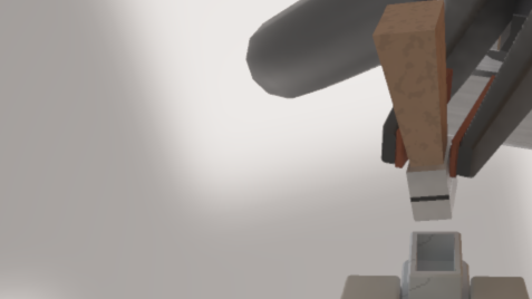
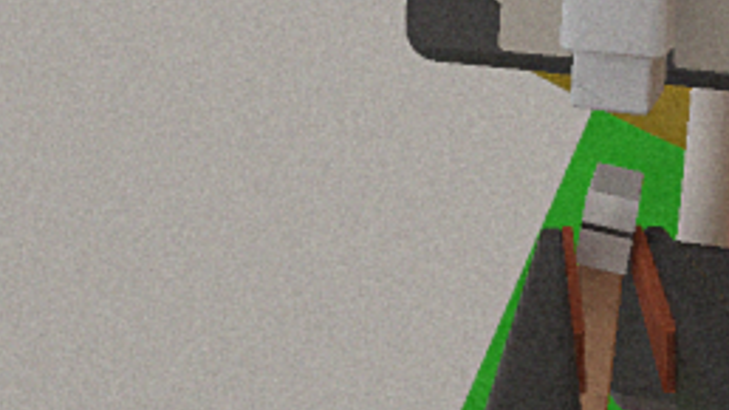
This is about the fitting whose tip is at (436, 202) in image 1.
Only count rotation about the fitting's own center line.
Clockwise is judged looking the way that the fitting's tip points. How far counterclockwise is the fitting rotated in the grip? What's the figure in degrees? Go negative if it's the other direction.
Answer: 9
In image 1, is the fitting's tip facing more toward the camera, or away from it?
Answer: Away
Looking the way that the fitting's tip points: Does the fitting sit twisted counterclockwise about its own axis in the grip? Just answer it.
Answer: Yes
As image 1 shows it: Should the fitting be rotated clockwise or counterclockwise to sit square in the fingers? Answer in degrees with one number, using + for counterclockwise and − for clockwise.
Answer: -9
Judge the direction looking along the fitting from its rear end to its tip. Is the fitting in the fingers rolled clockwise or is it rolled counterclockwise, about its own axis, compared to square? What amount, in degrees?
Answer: Counterclockwise, 9 degrees
